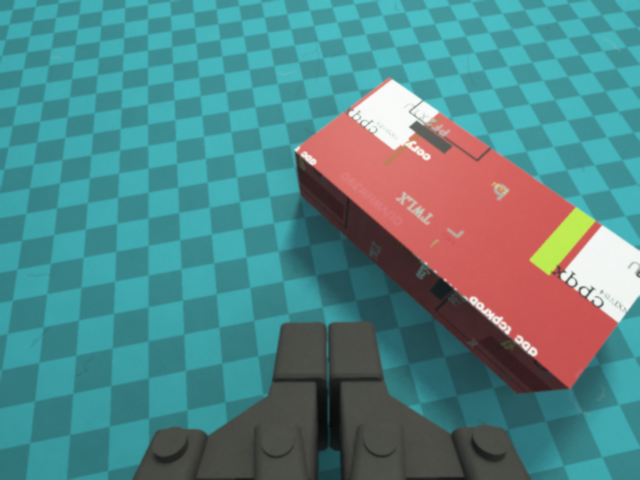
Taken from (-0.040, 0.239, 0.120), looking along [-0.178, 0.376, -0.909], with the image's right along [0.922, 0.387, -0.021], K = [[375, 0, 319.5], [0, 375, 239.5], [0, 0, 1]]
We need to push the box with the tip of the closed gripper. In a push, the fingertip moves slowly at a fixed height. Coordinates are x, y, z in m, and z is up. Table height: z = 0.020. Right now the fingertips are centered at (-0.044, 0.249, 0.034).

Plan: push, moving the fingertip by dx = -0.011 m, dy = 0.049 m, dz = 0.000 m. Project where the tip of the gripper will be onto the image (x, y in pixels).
(358, 170)

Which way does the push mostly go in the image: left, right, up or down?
up

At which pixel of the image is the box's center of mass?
(448, 224)

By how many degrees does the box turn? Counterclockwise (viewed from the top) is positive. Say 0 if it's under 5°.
-19
